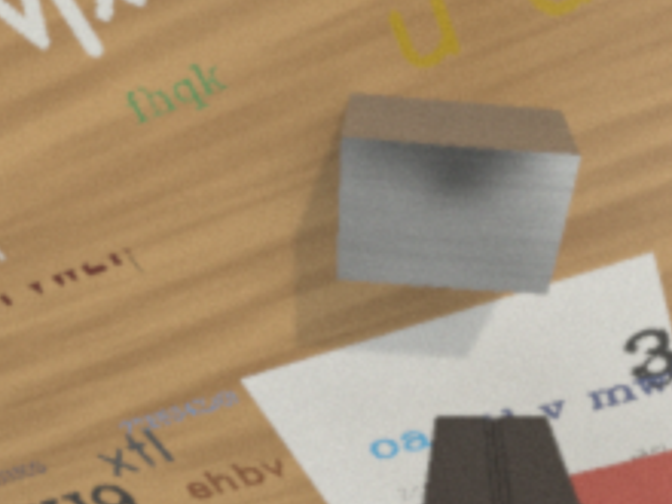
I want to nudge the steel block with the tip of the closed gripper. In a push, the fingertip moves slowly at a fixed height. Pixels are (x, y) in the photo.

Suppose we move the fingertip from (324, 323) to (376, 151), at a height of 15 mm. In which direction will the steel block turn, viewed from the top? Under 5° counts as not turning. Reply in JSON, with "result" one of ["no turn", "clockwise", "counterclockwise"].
{"result": "clockwise"}
